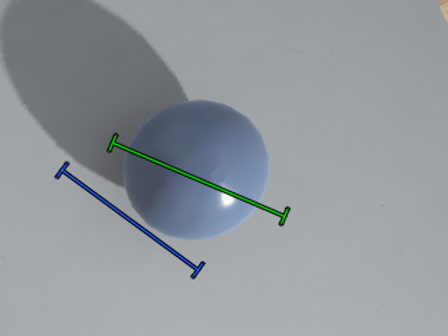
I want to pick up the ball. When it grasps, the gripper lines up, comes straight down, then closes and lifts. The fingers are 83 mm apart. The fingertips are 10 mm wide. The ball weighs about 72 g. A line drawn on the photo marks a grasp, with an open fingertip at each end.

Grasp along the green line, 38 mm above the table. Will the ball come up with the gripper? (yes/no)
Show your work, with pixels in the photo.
Open fingertips: (112, 142) and (284, 216)
Way in: clear.
The fingers overlap it by 24 mm from their tips.
Width at the pads: 59 mm
Once gripped, the pads press on it about 10° from head-on.
Weight: about 72 g
Center of mass: (193, 171), 3 mm horizontally from the middle of where it's gripped
The pads can hold that.
Answer: yes
